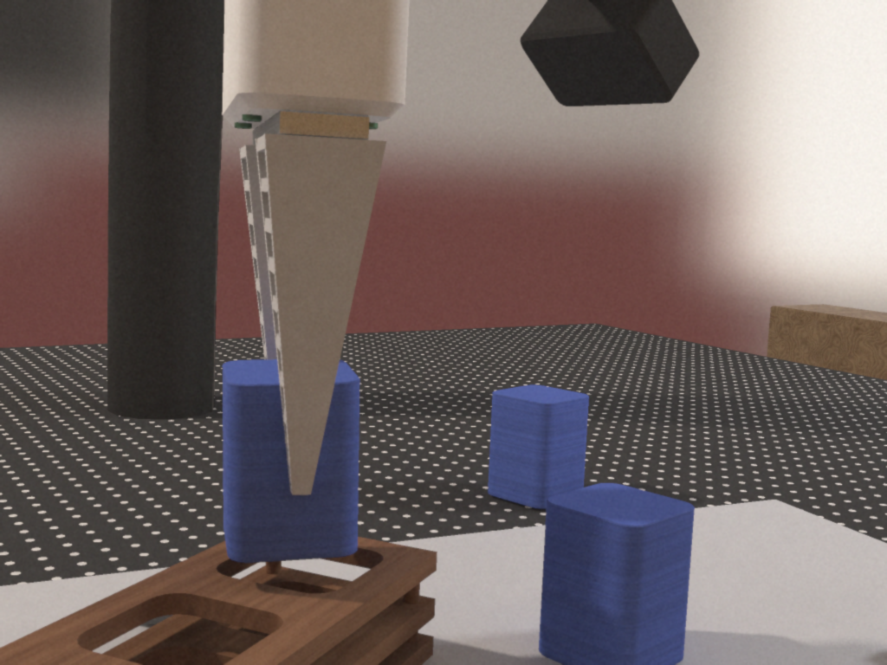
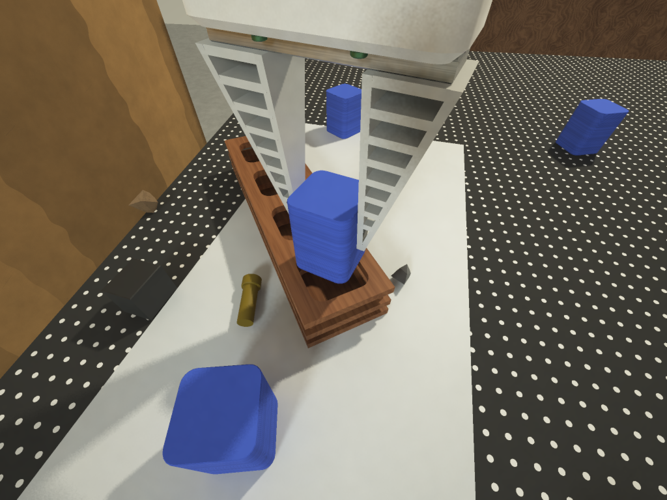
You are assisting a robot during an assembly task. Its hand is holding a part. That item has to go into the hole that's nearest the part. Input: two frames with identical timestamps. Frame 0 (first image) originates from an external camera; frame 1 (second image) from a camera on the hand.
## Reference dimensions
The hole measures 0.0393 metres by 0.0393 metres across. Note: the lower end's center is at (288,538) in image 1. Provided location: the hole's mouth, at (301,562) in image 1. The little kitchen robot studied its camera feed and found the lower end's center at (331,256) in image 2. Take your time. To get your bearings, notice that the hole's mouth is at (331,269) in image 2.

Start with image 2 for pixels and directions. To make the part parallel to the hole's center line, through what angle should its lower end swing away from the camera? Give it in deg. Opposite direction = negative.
+1.5
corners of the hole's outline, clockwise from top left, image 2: (292,258), (345,240), (373,282), (315,305)
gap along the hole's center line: 8 mm
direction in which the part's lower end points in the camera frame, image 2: [0.00, 0.67, 0.74]
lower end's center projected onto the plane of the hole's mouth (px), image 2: (331,264)
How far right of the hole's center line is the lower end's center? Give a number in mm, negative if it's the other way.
0
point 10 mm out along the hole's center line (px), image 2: (331,260)
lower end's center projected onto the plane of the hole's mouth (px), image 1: (288,565)
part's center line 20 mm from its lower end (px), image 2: (331,233)
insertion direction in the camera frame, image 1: [-0.04, 0.99, 0.13]
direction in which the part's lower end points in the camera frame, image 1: [-0.03, 0.99, 0.15]
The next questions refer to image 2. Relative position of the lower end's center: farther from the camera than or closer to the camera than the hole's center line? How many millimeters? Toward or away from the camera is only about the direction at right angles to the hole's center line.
5 mm farther
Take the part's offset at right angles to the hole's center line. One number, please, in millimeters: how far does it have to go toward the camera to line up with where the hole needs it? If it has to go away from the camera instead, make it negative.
+5 mm
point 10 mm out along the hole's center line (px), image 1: (302,529)
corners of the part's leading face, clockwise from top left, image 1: (222,521), (341,514), (361,556), (228,565)
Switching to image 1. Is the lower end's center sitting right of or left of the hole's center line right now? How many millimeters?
4 mm left
